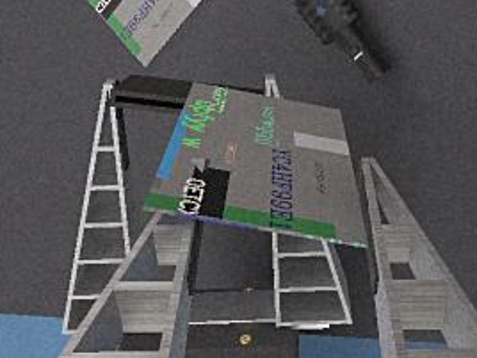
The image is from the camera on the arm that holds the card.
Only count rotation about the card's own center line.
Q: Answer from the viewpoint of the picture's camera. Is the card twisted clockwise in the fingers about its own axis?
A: yes
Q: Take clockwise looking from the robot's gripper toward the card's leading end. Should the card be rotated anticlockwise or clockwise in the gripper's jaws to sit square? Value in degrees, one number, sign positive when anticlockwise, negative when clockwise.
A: 11.5
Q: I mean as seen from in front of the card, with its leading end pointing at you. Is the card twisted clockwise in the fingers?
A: no
